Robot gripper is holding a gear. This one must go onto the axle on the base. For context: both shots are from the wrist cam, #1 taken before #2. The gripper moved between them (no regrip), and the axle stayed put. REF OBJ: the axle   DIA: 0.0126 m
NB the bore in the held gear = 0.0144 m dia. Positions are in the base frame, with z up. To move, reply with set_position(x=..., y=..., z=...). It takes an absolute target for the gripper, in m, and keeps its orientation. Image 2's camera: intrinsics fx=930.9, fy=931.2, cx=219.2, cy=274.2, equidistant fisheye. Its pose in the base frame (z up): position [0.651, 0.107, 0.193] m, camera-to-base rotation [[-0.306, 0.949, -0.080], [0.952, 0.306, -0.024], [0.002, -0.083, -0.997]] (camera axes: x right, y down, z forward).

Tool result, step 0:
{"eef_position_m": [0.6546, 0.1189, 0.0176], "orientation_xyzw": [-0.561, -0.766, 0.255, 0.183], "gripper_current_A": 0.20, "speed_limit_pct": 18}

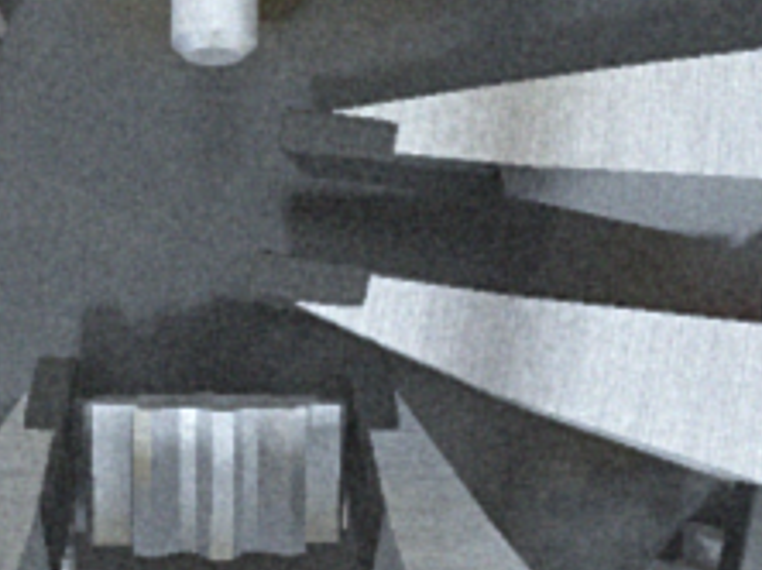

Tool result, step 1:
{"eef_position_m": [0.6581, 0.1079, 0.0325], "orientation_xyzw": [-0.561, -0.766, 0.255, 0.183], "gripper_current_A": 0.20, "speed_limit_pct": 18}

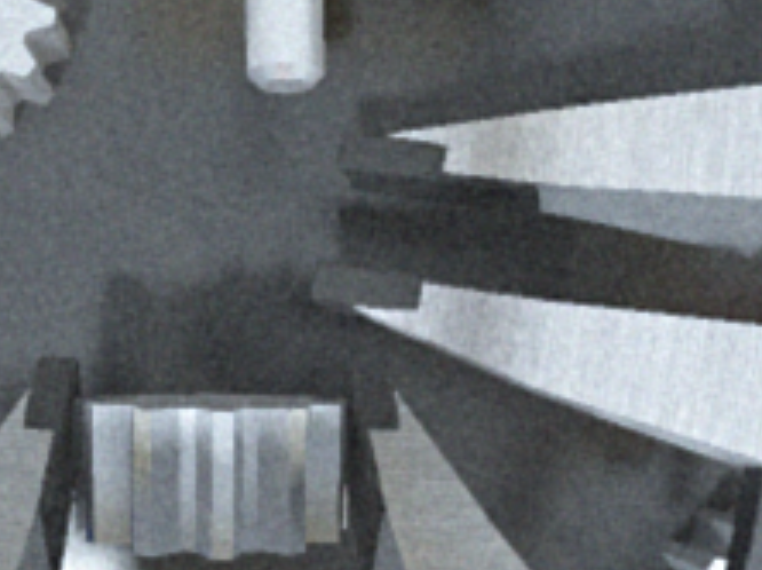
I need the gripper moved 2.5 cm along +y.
set_position(x=0.6581, y=0.1329, z=0.0325)

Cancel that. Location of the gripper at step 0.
[0.6546, 0.1189, 0.0176]
